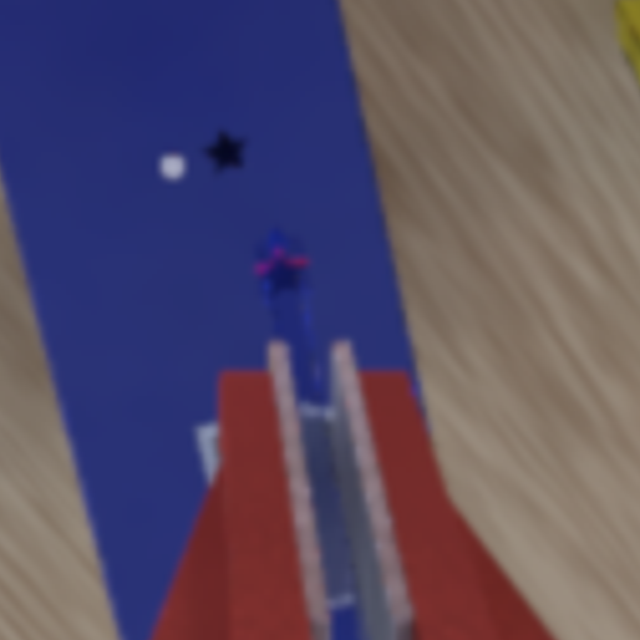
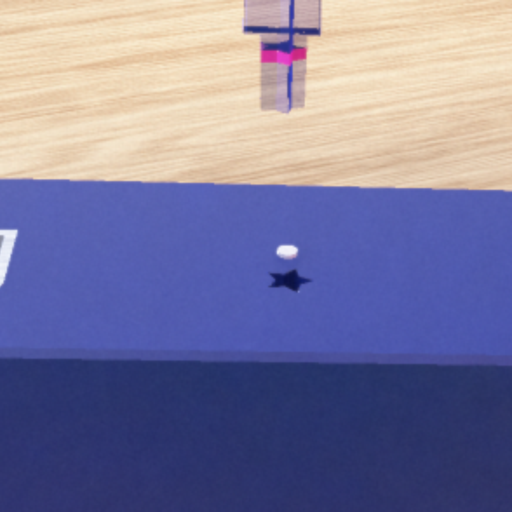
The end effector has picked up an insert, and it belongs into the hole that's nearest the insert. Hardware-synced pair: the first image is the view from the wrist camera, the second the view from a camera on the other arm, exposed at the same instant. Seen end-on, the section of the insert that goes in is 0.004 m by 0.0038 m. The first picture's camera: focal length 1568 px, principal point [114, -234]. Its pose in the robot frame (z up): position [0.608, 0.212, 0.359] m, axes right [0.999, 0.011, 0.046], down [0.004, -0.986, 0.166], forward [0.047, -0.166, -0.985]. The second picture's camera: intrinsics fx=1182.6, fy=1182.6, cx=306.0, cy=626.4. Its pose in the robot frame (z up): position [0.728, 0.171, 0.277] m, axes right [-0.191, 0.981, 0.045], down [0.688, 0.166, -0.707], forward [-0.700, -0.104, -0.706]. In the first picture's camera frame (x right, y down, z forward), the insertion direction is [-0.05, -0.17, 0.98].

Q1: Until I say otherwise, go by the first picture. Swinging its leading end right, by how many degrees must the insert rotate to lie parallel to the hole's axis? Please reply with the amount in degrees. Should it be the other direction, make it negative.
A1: -4
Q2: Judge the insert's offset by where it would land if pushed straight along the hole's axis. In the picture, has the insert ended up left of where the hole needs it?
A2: No
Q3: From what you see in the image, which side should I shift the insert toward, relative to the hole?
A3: The left
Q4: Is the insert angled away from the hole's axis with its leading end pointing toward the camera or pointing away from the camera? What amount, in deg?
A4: 0 degrees
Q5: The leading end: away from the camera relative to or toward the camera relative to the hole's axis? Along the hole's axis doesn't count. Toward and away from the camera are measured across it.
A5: away
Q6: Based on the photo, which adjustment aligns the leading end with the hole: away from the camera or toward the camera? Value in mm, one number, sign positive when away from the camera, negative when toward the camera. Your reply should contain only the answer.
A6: -1.5
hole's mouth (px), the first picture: [226, 152]
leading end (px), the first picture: [278, 246]
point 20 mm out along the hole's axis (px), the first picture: [255, 253]
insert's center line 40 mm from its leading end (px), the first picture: [336, 580]
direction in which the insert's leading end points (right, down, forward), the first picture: [0.02, -0.19, 0.98]
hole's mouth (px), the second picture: [289, 279]
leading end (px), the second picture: [280, 106]
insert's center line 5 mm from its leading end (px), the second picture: [281, 43]
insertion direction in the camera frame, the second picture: [-0.04, 0.71, 0.71]
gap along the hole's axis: 17.2 mm
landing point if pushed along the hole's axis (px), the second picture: [274, 290]
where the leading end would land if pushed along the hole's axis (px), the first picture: [251, 161]
